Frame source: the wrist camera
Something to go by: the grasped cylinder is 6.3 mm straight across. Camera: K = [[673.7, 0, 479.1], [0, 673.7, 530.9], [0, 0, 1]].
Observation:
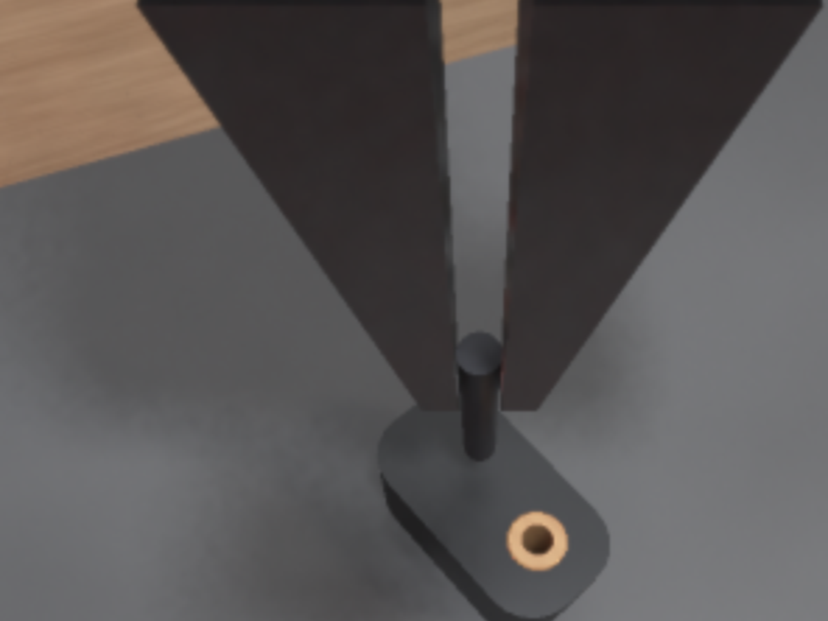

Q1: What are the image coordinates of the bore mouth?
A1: [537, 539]

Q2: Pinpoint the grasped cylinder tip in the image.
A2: [479, 445]

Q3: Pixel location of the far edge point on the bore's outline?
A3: [541, 524]

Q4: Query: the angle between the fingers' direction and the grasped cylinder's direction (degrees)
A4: 7.3°

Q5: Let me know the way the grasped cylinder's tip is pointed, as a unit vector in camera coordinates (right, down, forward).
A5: [0.00, 0.18, 0.98]

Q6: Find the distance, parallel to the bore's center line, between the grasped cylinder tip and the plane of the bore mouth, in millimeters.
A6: 8.5 mm

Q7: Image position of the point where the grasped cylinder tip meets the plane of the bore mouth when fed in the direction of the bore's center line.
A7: [477, 463]

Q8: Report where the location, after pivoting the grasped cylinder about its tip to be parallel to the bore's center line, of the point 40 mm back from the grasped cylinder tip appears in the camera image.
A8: [497, 323]

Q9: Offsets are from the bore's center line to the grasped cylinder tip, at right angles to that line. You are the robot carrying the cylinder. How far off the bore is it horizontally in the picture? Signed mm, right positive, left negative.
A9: -16.1 mm

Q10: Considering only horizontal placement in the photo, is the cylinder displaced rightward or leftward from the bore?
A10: It's displaced leftward.

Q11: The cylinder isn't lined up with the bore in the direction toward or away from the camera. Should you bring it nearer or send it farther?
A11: Nearer

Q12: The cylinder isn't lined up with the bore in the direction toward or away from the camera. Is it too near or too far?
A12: Too far

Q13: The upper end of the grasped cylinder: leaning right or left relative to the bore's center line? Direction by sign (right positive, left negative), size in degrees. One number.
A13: -1.3

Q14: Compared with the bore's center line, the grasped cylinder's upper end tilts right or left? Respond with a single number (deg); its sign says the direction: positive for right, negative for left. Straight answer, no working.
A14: -1.3

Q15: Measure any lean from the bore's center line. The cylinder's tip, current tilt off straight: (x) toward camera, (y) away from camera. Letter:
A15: y

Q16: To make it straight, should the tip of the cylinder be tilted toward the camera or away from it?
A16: The tip should be tilted 8.3° toward the camera.
